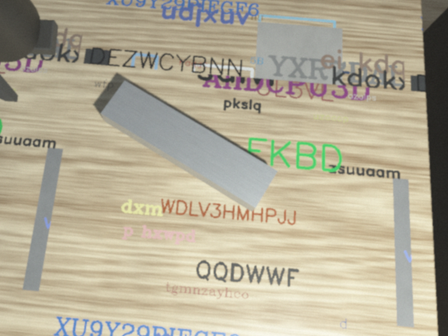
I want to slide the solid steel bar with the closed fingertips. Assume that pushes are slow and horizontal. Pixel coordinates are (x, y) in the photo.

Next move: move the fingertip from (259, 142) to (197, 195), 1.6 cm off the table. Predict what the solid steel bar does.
It slides, and turns clockwise by about 35° (seen from above).
